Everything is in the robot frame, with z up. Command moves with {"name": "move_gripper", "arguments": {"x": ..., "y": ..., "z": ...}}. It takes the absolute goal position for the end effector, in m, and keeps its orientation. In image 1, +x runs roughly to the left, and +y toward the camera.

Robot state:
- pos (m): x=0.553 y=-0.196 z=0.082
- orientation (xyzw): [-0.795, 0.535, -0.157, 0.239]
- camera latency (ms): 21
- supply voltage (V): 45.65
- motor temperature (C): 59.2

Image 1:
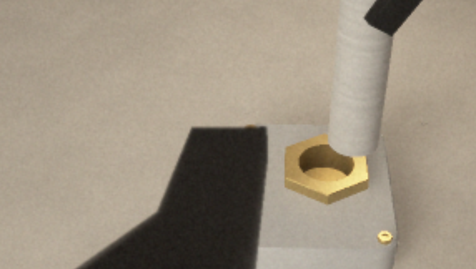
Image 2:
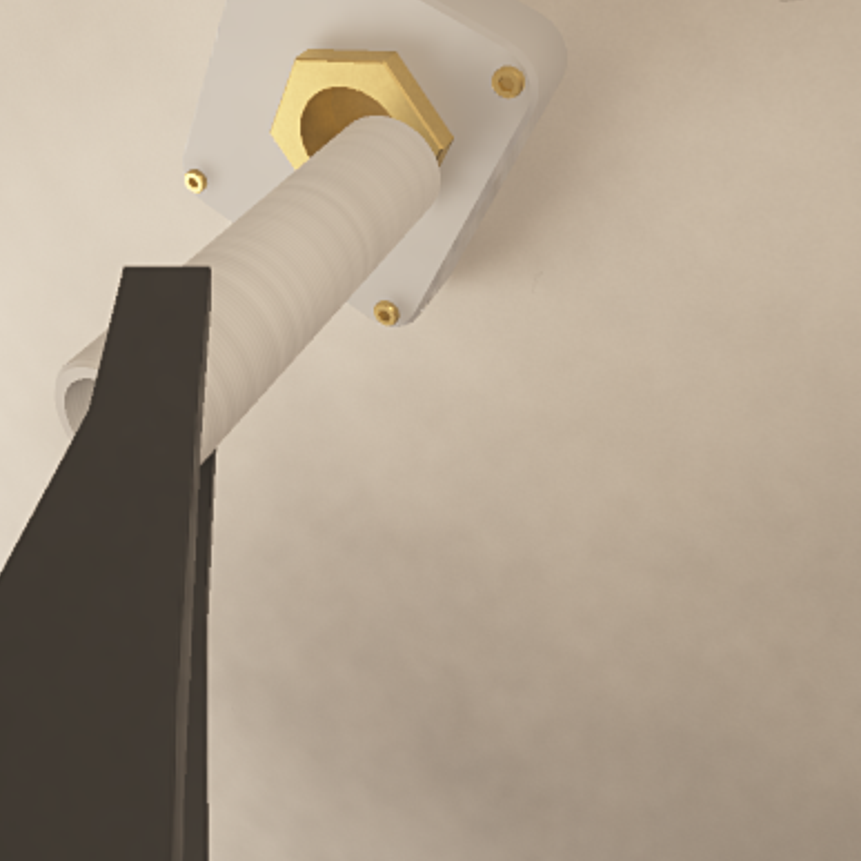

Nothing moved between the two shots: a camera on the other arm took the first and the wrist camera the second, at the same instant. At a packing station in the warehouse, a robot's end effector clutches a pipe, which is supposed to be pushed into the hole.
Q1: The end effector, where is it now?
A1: x=0.553 y=-0.196 z=0.082

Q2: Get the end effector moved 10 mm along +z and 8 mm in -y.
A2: {"name": "move_gripper", "arguments": {"x": 0.553, "y": -0.204, "z": 0.092}}

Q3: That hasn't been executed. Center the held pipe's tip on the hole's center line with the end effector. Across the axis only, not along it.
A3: {"name": "move_gripper", "arguments": {"x": 0.562, "y": -0.191, "z": 0.082}}
